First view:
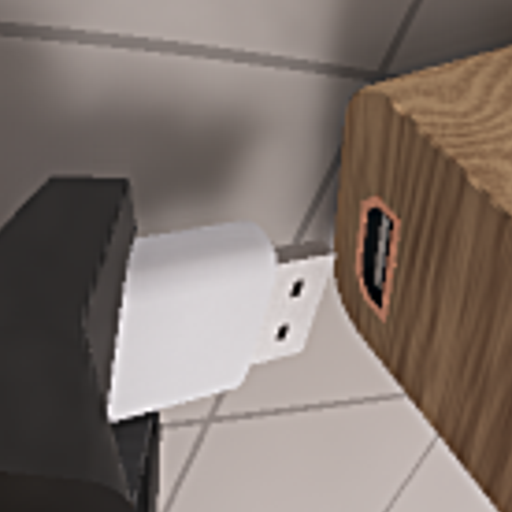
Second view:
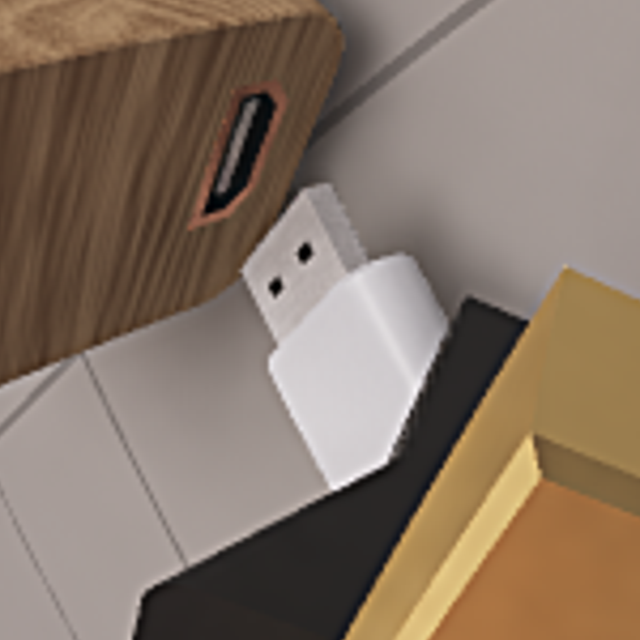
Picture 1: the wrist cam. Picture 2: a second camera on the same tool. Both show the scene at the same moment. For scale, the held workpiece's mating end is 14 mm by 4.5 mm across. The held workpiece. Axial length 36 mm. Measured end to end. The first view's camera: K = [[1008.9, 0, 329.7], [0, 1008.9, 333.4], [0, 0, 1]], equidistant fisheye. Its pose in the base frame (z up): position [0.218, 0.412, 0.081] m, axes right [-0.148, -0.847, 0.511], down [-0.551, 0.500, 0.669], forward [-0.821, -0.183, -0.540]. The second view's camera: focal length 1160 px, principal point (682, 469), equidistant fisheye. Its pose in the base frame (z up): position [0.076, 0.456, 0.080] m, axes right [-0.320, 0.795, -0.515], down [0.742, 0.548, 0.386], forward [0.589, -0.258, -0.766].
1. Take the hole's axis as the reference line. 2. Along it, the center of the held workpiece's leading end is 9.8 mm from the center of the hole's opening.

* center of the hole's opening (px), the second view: (240, 153)
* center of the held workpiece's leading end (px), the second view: (289, 223)
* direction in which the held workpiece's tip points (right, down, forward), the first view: [0.77, -0.20, 0.61]
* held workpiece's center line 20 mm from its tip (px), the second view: (392, 420)
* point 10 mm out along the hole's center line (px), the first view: (300, 283)
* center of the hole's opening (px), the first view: (375, 254)

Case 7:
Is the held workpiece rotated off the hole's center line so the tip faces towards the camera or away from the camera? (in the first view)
away

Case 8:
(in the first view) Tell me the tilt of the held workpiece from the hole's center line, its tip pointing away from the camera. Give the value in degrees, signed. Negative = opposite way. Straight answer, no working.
15
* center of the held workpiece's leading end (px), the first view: (308, 291)
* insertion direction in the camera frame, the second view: [-0.70, -0.71, 0.11]

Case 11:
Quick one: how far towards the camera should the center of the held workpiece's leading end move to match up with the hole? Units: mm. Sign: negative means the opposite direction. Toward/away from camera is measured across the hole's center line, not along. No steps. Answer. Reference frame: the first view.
-1
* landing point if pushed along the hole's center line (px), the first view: (382, 262)
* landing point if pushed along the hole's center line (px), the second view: (228, 156)
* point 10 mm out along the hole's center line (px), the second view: (303, 221)

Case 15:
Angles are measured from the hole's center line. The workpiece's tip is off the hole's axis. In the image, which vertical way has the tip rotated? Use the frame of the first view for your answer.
Down

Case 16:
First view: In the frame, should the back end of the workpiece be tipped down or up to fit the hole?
down
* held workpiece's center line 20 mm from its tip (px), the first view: (153, 326)
